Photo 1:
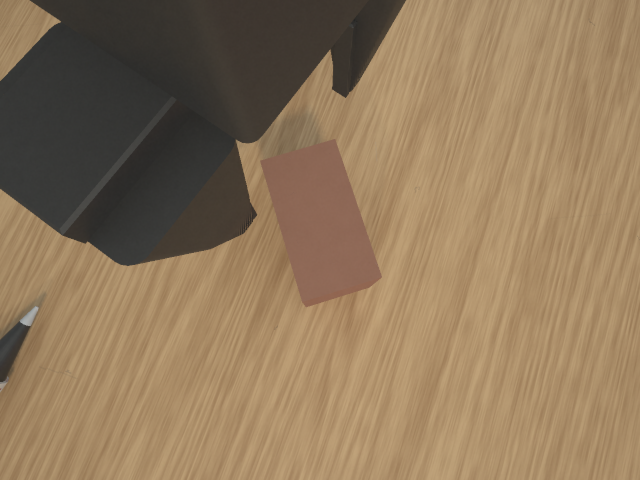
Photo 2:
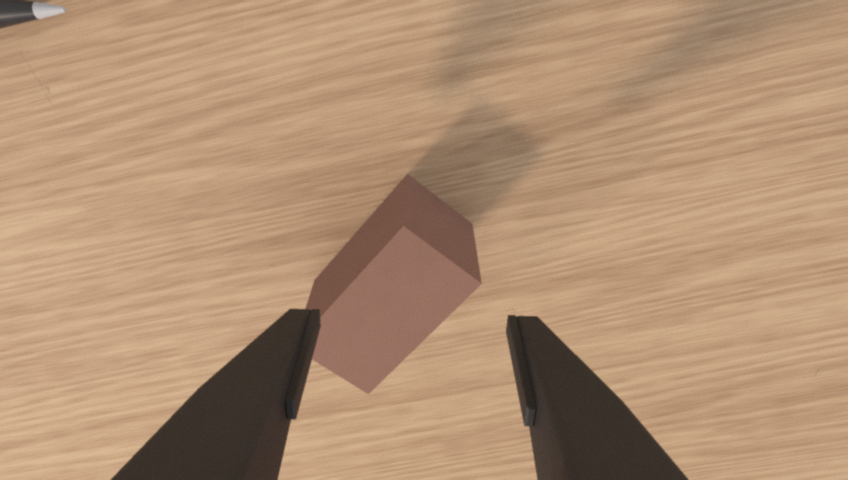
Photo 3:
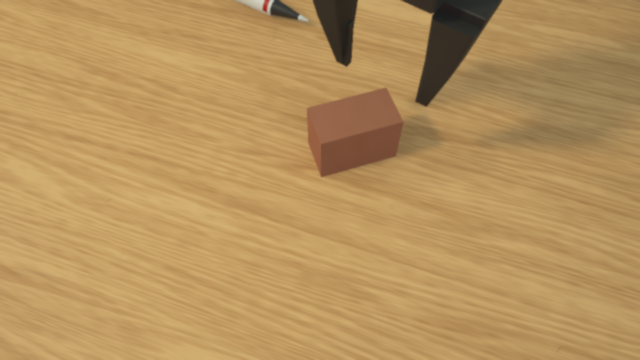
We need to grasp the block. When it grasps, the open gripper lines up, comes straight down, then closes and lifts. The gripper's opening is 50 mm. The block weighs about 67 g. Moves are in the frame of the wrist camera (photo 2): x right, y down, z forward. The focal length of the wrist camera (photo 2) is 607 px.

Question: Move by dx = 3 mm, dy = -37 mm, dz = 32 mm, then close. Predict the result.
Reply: It slips out as the fingers close.

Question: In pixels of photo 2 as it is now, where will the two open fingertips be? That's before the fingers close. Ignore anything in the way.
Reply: (347, 190) and (502, 195)

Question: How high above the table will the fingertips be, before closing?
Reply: 20 mm
